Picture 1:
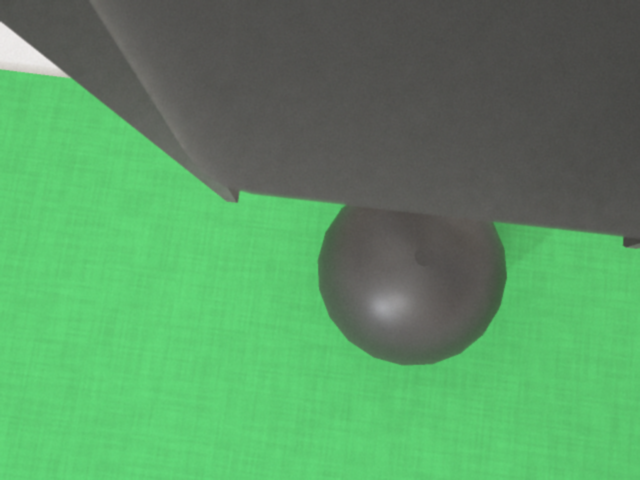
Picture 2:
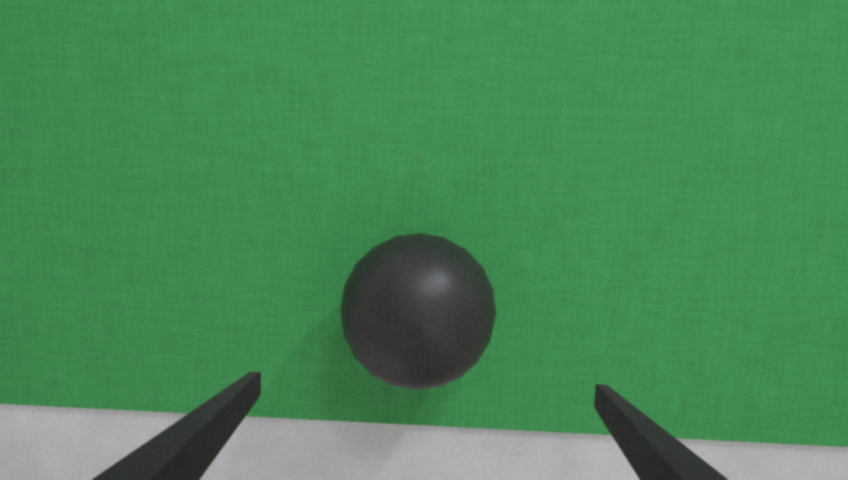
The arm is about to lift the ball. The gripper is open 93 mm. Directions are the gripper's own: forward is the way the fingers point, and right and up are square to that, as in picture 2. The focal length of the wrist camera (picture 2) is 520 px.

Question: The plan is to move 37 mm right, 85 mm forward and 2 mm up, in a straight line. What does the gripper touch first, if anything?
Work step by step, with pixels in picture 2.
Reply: Path of the gripper's tip: (427, 388) to (514, 309)
Height above the table: 101 mm to 16 mm
After 51 mm, a finger hits the ball at (358, 324).
Answer: The ball

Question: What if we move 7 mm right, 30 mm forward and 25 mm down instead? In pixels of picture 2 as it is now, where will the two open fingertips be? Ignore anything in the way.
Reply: (311, 418) and (584, 428)

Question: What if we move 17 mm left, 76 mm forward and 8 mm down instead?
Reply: (279, 328) and (497, 336)

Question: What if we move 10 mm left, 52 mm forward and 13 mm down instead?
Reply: (281, 360) and (525, 368)

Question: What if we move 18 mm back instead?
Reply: (236, 411) and (617, 425)
